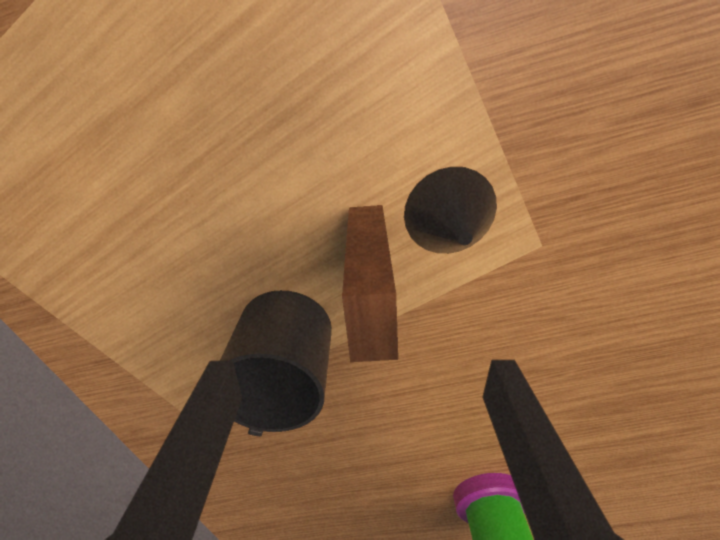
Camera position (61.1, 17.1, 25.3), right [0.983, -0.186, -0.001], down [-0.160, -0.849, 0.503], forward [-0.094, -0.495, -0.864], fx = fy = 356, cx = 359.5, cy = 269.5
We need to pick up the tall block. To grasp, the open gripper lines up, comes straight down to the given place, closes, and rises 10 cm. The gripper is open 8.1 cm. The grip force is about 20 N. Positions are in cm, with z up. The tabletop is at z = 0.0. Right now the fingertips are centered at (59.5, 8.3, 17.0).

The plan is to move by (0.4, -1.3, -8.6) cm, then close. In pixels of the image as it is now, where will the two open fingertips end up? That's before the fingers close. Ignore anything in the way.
(299, 276) and (446, 275)

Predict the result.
It's held firmly, and lifts cleanly.

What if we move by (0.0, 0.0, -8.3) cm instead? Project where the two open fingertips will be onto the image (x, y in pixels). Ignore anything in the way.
(284, 259) and (438, 258)

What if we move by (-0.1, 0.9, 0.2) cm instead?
(220, 365) and (483, 363)

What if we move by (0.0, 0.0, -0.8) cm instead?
(244, 363) and (479, 362)

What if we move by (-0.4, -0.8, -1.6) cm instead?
(249, 364) and (463, 363)
